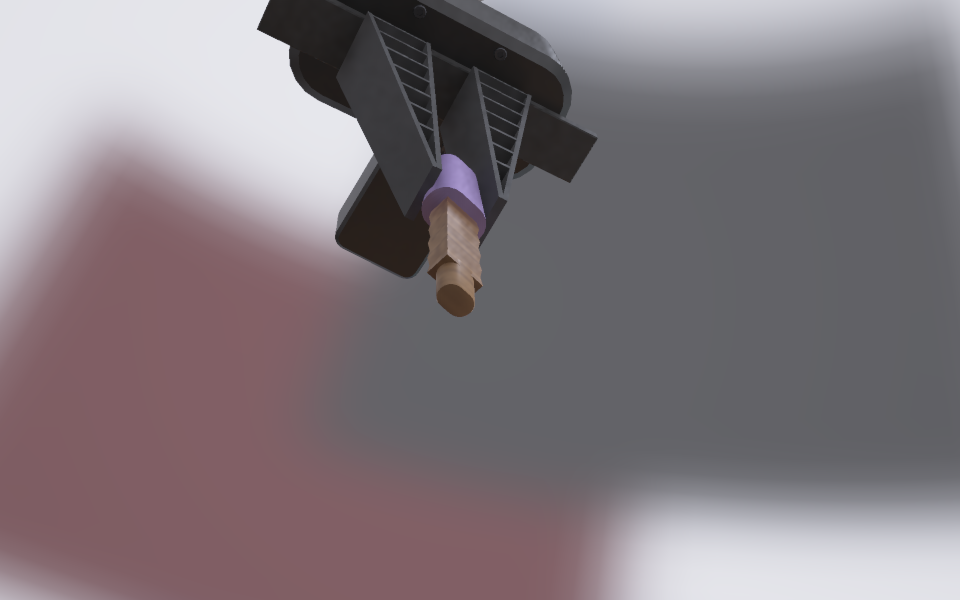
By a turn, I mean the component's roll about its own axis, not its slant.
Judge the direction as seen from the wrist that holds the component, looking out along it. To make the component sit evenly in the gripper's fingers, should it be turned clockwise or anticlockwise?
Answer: clockwise

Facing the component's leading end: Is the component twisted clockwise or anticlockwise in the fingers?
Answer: clockwise

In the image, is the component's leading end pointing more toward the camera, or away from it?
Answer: toward
